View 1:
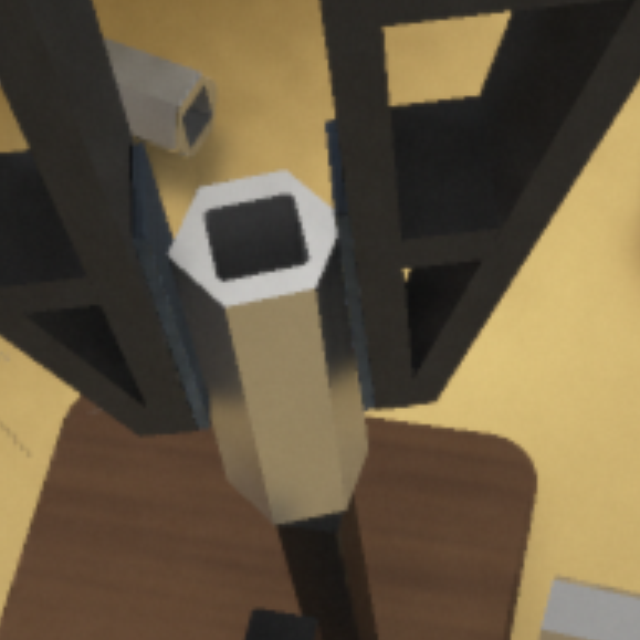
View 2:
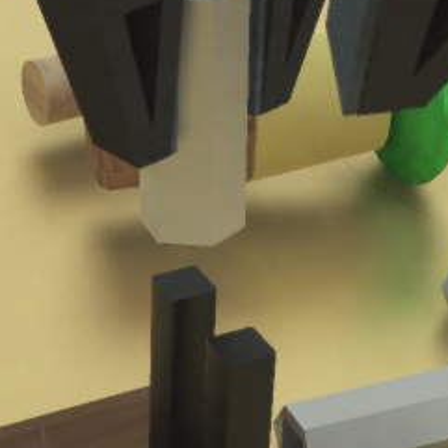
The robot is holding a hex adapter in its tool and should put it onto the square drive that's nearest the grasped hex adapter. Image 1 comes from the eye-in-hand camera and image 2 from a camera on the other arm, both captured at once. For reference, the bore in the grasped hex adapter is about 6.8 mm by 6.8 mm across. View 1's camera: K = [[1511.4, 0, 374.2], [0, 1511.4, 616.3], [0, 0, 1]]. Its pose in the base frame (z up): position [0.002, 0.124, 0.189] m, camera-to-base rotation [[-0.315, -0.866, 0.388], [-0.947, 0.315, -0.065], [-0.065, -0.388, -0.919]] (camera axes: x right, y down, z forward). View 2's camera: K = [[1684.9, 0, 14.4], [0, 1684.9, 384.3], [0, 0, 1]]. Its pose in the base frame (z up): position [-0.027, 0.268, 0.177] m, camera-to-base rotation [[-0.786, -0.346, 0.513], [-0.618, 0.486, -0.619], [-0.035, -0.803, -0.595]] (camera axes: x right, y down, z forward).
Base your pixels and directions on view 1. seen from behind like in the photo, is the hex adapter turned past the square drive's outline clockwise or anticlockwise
anticlockwise
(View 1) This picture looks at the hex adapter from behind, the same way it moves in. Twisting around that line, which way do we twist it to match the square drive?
Clockwise.
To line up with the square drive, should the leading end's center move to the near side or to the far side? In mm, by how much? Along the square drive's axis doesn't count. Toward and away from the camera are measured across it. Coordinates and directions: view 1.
1.5 mm to the far side
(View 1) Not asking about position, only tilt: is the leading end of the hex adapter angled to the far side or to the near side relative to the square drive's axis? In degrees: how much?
3 deg to the near side
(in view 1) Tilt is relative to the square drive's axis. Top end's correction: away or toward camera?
toward
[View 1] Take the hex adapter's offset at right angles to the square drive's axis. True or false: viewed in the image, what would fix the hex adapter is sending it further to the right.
True
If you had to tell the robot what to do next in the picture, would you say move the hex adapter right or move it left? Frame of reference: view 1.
I'd say move it right.
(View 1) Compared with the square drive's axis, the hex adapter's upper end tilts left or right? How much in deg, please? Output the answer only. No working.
1 deg right
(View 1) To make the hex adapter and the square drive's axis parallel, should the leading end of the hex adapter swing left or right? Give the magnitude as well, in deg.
1 deg right
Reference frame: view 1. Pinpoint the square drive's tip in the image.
(312, 498)
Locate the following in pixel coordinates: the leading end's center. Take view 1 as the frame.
(298, 467)
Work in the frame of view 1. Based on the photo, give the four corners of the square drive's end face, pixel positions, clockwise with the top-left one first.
(287, 465), (351, 474), (338, 533), (273, 523)
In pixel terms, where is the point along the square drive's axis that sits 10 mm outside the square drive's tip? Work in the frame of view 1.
(301, 447)
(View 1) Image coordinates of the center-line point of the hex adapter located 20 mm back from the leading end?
(273, 330)
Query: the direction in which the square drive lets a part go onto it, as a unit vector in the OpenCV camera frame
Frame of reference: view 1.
[0.07, 0.39, 0.92]
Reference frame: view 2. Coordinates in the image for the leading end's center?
(192, 225)
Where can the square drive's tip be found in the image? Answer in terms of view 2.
(184, 282)
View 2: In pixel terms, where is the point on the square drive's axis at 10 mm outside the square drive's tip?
(186, 214)
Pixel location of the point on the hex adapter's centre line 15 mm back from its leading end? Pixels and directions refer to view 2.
(192, 112)
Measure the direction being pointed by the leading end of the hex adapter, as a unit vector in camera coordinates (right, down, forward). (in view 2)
[0.06, 0.83, 0.55]
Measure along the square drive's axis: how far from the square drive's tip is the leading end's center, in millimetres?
9.3 mm
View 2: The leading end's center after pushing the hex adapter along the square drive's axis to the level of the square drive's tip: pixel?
(190, 289)
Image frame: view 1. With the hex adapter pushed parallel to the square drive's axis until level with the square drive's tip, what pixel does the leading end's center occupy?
(309, 514)
